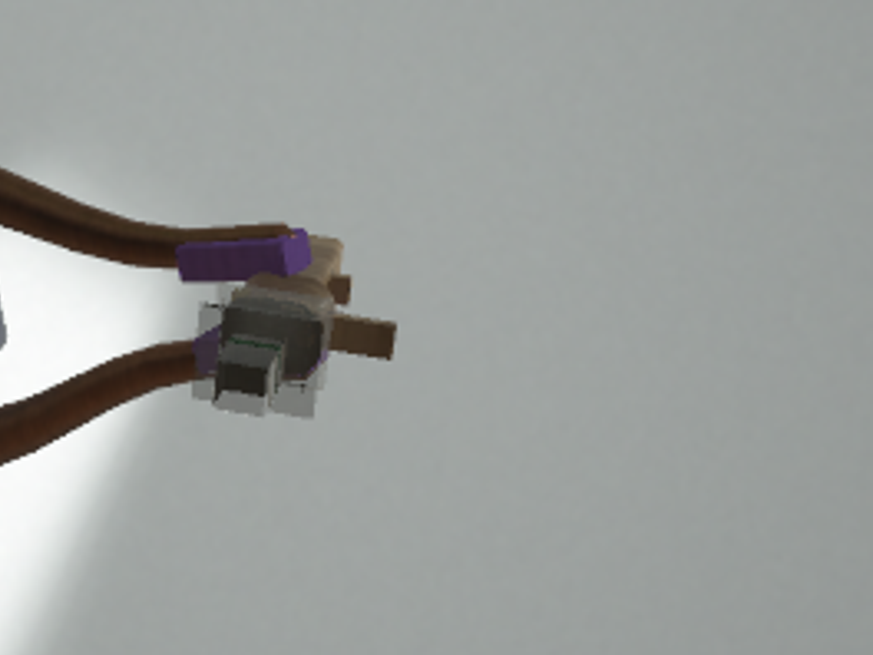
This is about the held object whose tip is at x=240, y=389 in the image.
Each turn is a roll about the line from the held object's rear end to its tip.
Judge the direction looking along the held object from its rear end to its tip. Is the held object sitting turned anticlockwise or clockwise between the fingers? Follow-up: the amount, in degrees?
16° anticlockwise

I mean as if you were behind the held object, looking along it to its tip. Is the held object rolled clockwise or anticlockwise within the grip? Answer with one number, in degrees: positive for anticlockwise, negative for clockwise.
16

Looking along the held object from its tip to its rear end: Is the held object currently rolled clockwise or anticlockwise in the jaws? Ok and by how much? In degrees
16° clockwise

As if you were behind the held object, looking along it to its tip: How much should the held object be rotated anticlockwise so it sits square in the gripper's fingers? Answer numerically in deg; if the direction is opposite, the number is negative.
-16
